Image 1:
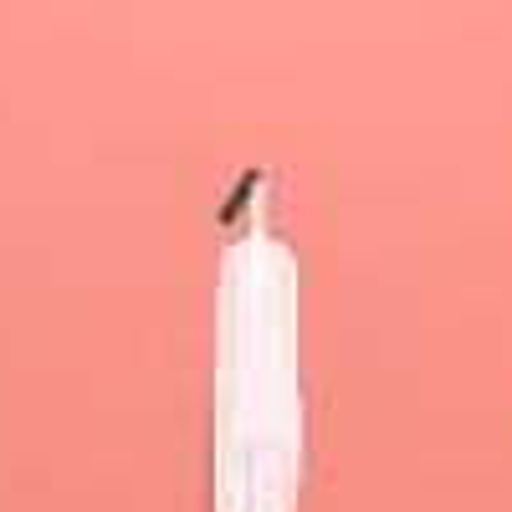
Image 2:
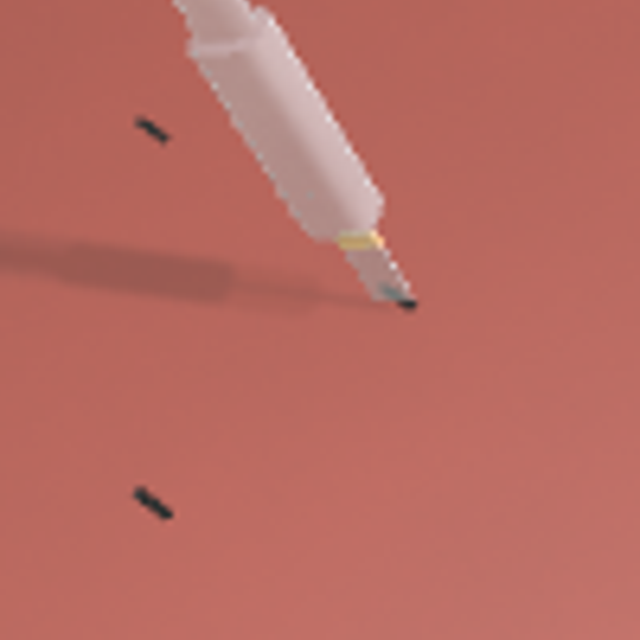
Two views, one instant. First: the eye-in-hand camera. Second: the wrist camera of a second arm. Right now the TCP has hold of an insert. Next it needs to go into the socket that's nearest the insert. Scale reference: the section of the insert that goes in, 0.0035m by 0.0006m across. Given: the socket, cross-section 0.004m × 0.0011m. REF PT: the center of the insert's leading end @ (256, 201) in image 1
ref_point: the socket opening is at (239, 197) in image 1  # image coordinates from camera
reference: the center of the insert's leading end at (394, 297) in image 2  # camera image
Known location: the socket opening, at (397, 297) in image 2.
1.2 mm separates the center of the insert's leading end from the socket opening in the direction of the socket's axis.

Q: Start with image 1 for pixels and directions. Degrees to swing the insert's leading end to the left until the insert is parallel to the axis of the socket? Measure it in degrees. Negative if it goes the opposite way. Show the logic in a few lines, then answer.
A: Leading end at (256, 201)
30 mm back along its center line: (256, 478)
If it were straight, that would be at (258, 305)
The difference has a component of 1.8 px to the left
At about 18.03 px/mm, that's 1.8 / 18.03 = 0.1 mm
Its tail end leans asin(0.1 / 30) = 0° that way
Final answer: 0
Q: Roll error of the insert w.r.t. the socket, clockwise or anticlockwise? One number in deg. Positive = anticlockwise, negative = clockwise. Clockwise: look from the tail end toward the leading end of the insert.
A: 28
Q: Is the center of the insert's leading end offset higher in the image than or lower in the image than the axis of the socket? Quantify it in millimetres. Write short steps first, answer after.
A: Leading end at (256, 201), socket at (239, 197)
Gap along the axis ≈ 1.2 mm
Pushed straight in, it lands at (256, 198)
Its miss has a component of 0.8 px toward the bottom of the picture
Scale that way ≈ 15.58 px/mm
Offset = 0.8 / 15.58 = 0.1 mm
Final answer: 0.1 mm lower
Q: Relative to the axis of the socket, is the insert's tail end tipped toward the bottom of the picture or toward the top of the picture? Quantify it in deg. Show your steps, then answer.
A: Leading end at (256, 201)
30 mm back along its center line: (256, 478)
If it were straight, that would be at (258, 305)
The difference has a component of 180.9 px toward the bottom of the picture
At about 17.66 px/mm, that's 180.9 / 17.66 = 10.2 mm
Its tail end leans asin(10.2 / 30) = 20° that way, so its leading end points toward the top of the picture
Final answer: 20° down
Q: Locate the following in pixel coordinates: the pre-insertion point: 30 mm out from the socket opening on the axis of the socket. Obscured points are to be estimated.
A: (238, 300)
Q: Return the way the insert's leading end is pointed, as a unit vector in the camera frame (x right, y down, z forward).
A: [0.00, -0.68, 0.73]
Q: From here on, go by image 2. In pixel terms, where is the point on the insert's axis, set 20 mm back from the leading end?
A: (290, 130)
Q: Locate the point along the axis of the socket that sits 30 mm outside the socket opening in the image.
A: (371, 34)
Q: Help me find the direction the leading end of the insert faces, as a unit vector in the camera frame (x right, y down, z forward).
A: [0.35, 0.65, 0.67]
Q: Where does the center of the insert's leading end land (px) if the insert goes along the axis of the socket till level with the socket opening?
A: (395, 307)
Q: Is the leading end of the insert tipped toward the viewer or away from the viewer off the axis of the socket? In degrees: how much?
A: 5° toward
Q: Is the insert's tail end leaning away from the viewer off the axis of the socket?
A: Yes
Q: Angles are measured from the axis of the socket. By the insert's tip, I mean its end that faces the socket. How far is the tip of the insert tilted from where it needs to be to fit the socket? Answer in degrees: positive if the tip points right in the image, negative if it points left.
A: +19°
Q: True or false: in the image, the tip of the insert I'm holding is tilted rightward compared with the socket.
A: True
